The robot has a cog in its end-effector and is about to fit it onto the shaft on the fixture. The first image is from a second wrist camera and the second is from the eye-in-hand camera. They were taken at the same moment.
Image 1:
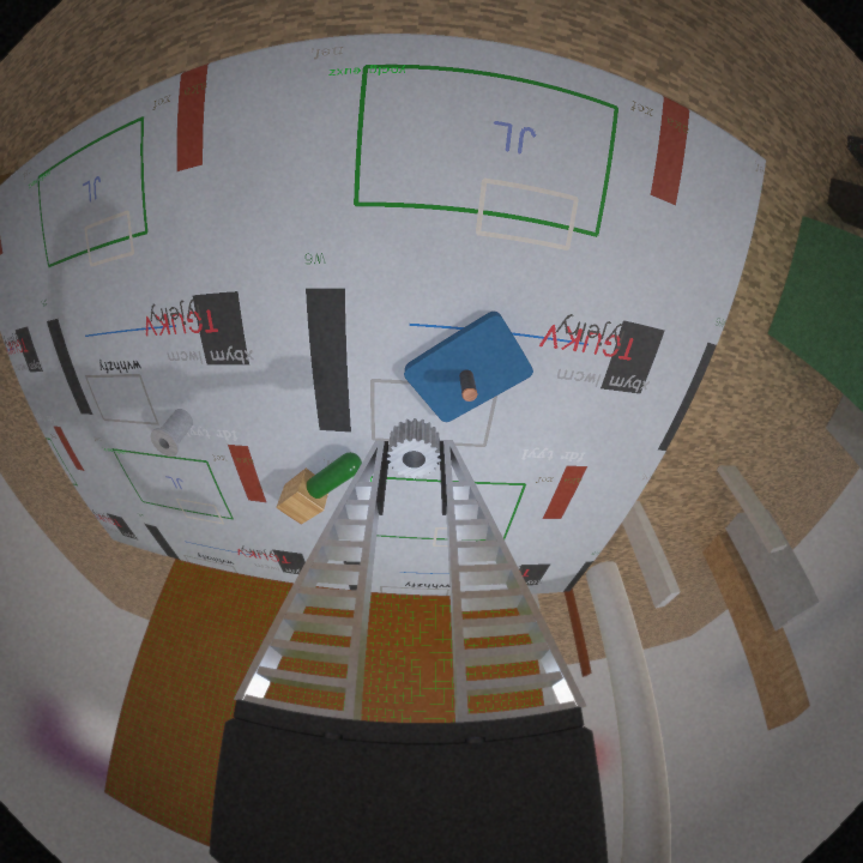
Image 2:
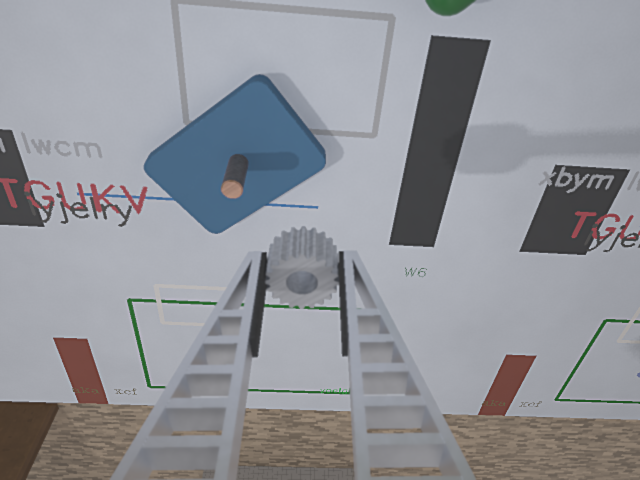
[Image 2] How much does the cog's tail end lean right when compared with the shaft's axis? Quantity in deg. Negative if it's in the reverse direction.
0
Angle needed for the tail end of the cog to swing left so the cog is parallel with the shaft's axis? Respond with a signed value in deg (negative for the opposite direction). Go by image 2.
0
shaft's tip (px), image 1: [469, 395]
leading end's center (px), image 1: [414, 438]
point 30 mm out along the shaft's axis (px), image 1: [475, 427]
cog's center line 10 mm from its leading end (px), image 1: [414, 452]
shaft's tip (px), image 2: [231, 190]
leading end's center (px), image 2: [303, 253]
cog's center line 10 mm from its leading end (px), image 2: [302, 273]
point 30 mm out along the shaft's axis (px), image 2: [220, 234]
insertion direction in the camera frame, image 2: [-0.02, -0.61, 0.79]
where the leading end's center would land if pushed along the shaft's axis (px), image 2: [305, 191]
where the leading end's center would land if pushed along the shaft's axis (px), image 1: [417, 393]
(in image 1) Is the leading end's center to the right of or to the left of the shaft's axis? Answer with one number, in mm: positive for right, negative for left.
-29.7
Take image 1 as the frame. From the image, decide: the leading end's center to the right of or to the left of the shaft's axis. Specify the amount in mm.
left, 29.7 mm
